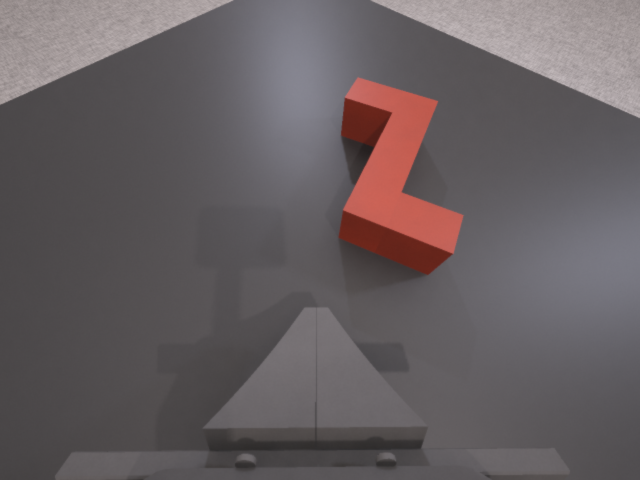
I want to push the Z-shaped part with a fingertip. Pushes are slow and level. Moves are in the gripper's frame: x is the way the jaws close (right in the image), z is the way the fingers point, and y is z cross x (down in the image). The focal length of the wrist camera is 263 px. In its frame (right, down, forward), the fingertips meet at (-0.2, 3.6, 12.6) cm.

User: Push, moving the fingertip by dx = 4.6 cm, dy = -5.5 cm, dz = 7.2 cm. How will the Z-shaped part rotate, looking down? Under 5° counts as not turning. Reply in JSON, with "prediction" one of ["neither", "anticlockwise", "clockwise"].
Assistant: {"prediction": "neither"}
